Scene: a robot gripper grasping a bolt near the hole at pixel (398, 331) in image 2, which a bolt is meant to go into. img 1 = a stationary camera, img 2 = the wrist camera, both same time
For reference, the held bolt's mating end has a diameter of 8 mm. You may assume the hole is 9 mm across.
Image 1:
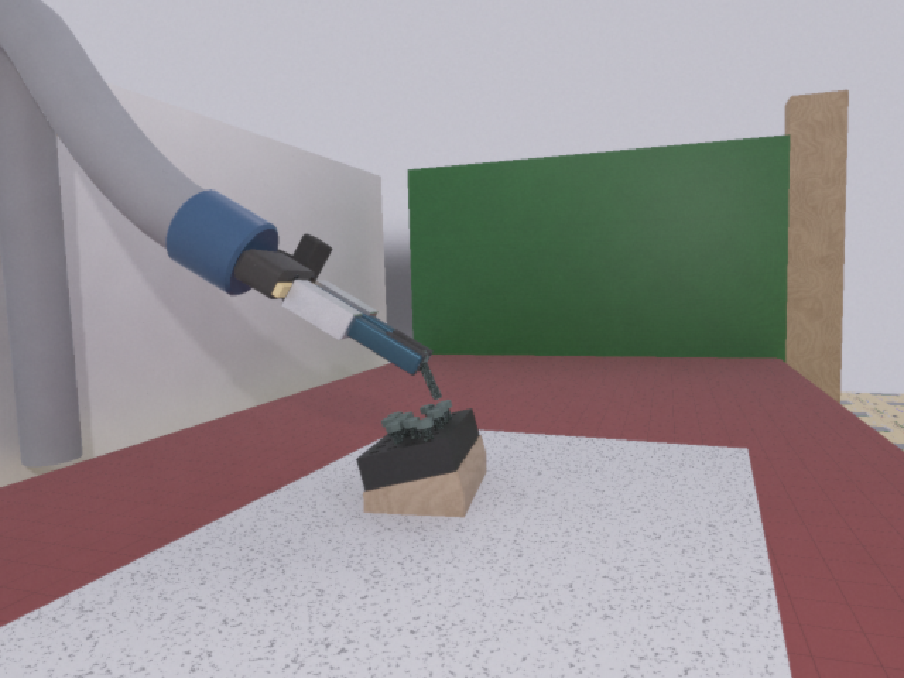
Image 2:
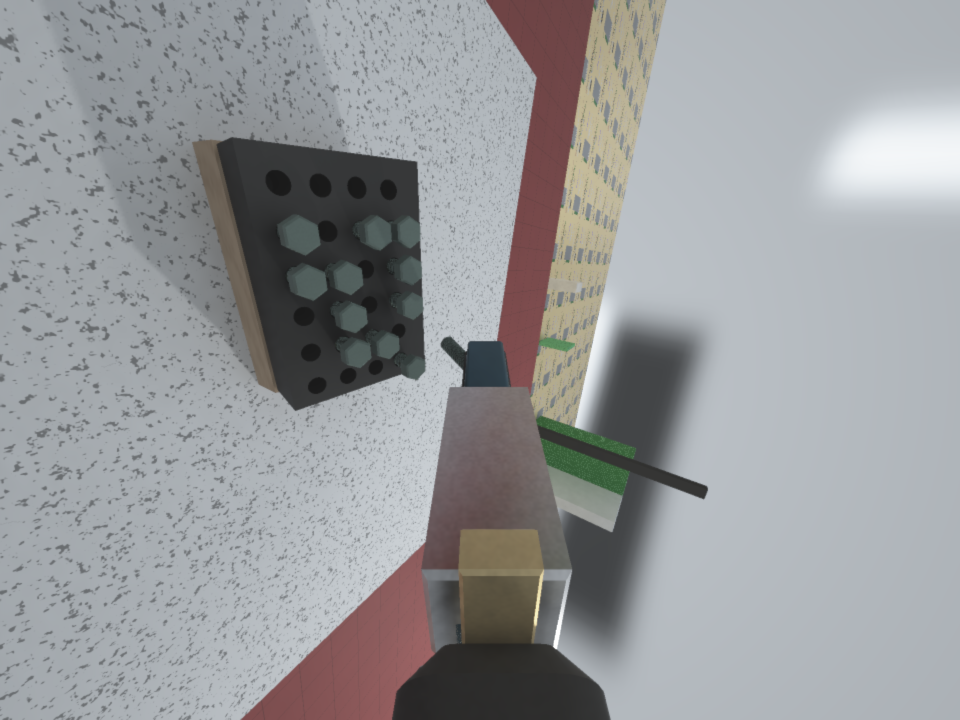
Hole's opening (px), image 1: [434, 433]
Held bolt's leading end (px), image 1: [437, 397]
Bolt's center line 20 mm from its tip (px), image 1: [428, 376]
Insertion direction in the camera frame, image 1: [0.27, 0.96, 0.04]
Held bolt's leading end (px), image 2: [446, 342]
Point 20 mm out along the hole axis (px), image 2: [419, 341]
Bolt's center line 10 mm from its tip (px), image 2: [456, 353]
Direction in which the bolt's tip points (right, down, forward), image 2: [-0.60, -0.59, 0.53]
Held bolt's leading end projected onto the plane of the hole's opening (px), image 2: [415, 328]
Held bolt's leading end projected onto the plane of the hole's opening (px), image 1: [447, 431]
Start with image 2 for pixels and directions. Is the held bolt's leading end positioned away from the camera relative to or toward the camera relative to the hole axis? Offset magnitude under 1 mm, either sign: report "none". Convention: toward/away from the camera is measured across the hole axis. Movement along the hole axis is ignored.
Away
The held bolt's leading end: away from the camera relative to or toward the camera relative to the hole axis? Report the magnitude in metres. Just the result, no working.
0.010 m away
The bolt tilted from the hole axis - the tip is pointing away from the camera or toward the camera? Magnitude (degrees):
6° toward
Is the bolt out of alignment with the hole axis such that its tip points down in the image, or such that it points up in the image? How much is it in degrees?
17° up
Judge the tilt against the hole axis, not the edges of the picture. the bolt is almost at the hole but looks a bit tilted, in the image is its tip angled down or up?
its tip is angled up.
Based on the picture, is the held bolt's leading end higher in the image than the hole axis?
Yes
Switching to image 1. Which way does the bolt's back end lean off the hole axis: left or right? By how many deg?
9° left
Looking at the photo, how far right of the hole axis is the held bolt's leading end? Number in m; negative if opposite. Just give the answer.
0.011
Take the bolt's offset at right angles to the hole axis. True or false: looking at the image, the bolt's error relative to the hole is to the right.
True
